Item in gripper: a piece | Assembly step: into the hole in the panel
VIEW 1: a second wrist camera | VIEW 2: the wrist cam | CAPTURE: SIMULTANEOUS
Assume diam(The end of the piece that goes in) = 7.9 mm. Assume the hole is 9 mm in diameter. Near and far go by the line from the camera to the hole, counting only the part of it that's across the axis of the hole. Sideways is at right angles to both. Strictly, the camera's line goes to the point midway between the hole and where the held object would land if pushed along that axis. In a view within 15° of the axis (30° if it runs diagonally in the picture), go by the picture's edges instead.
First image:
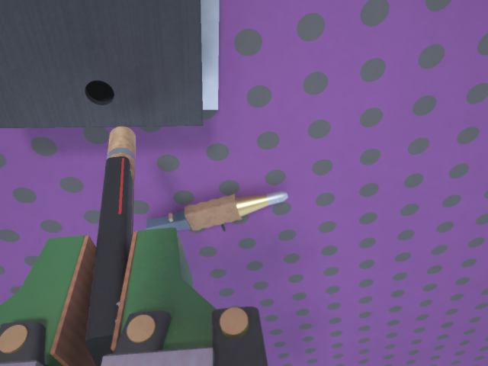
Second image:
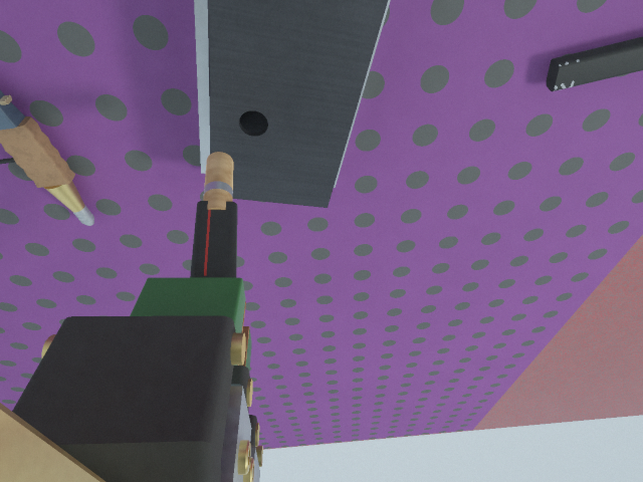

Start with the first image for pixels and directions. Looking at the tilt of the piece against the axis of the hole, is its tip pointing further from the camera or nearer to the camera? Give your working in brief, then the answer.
Tip at (122, 136)
50 mm back along its center line: (114, 257)
If it were straight, that would be at (95, 268)
The difference has a component of 13.0 px nearer to the camera
At about 2.69 px/mm, that's 13.0 / 2.69 = 4.8 mm
Its rear end leans asin(4.8 / 50) = 6° that way, so its tip points further from the camera
So: Further

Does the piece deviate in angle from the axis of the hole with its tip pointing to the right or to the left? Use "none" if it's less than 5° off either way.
none

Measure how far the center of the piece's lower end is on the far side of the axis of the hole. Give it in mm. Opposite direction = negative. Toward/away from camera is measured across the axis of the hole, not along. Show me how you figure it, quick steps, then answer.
The first image: tip at (122, 136), hole at (99, 93)
The second image: tip at (220, 161), hole at (253, 123)
Let g be the gap along the axis, d the offset away from the first image's camera, and s the offset to the right in the first image
s ≈ 10.0 mm
In the first image it looks 10.5 mm out along the axis: 0.54 g + 0.84 d - 0.06 s = 10.5
In the second image it looks 12.2 mm out along the axis: 0.53 g - 0.3 d + 0.79 s = 12.2
Solving: g = 11.4 mm, d = 5.9 mm
So: 5.9

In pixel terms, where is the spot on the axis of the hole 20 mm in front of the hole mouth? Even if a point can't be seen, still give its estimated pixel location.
(88, 129)

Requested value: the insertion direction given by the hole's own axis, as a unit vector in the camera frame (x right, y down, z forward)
[-0.10, -0.68, 0.72]

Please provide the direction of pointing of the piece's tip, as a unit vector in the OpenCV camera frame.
[-0.20, -0.63, 0.75]

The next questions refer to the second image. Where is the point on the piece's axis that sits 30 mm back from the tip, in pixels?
(215, 242)

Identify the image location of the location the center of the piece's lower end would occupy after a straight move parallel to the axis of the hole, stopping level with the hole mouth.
(223, 139)

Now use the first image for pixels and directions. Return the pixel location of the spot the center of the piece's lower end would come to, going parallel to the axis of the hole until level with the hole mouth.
(126, 116)
